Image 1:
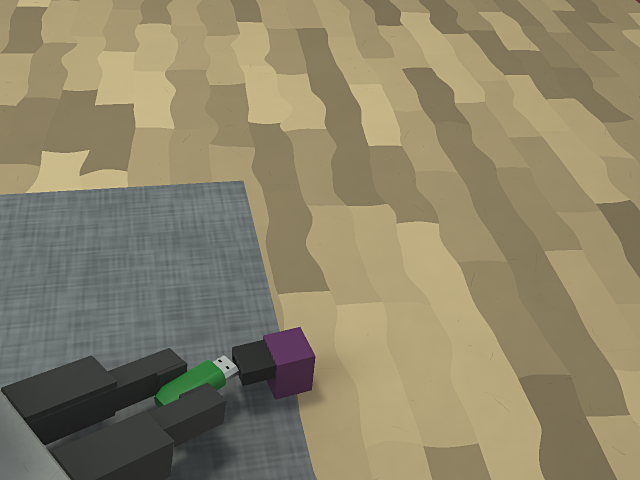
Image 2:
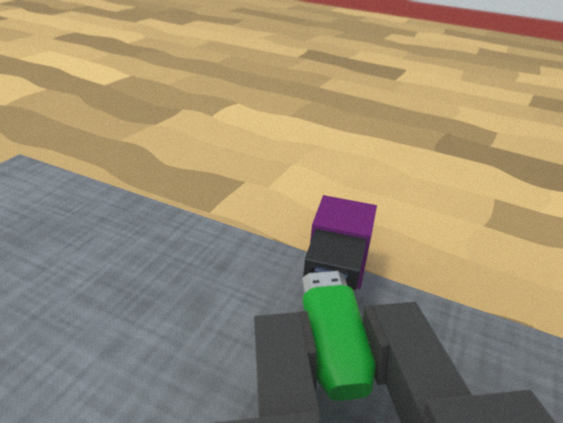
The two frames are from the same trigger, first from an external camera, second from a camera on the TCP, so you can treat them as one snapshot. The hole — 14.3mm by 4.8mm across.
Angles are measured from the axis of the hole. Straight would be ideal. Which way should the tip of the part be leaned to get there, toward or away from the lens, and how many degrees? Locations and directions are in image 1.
Toward the lens, 13°
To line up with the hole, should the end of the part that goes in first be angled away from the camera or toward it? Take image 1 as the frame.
toward
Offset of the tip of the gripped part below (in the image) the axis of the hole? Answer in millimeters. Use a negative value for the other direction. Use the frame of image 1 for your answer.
-2
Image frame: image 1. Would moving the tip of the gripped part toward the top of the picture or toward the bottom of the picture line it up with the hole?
down
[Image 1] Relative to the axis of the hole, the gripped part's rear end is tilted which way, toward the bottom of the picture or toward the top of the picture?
down
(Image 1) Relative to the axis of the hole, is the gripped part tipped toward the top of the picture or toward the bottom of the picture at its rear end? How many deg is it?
down, 17 degrees
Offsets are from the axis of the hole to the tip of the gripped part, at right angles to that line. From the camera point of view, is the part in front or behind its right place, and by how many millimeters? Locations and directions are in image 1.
Behind, 1 mm
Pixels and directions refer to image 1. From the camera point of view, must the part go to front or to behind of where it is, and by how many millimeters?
To front, 1 mm
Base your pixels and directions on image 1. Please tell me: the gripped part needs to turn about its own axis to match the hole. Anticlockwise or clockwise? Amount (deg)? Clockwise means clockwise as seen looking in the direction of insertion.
clockwise, 4 degrees
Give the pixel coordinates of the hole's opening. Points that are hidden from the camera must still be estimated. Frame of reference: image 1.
(237, 366)
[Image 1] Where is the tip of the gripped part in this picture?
(230, 363)
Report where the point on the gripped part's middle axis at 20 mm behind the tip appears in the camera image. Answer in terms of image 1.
(198, 383)
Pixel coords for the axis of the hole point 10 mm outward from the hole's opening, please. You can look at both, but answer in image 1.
(218, 371)
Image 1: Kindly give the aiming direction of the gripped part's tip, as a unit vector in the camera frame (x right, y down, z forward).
[0.73, -0.40, 0.56]
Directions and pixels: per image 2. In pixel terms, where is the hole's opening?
(330, 274)
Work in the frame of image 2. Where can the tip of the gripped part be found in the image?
(323, 276)
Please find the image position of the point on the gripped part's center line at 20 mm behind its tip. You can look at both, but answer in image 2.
(334, 323)
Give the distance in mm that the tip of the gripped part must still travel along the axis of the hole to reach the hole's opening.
3 mm
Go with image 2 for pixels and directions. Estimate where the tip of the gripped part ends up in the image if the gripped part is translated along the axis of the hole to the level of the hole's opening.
(324, 271)
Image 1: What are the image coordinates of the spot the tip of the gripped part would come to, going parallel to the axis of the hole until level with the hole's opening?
(235, 362)
